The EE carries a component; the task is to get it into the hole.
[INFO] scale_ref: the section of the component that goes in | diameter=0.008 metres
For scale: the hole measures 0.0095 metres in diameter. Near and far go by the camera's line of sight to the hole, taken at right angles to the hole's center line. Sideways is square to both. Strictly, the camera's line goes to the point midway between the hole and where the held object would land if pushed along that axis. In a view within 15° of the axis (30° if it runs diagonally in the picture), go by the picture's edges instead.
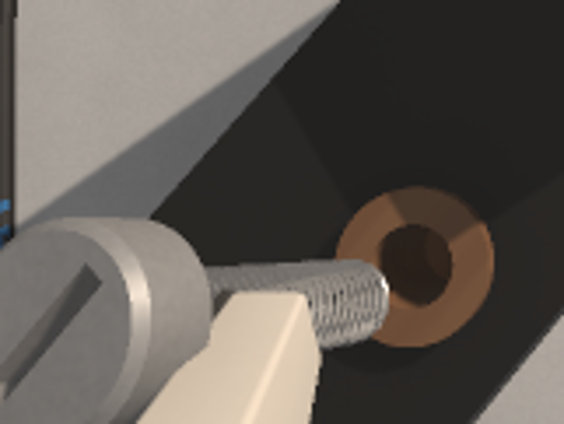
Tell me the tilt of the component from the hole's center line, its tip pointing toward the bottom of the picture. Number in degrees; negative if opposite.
+10
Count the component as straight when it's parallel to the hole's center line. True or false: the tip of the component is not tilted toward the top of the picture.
True
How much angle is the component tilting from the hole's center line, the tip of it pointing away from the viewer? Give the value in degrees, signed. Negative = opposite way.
-9
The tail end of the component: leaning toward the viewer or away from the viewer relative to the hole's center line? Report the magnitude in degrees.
Away, 9°
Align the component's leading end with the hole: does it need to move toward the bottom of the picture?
No
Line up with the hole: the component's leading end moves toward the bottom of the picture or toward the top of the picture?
Up
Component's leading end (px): (354, 301)
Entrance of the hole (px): (411, 266)
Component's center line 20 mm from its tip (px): (218, 315)
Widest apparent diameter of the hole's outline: 86 px
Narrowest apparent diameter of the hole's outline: 81 px
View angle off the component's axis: 31°
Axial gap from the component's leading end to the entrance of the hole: 19.7 mm
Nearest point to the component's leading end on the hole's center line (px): (350, 293)
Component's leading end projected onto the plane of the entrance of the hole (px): (414, 273)
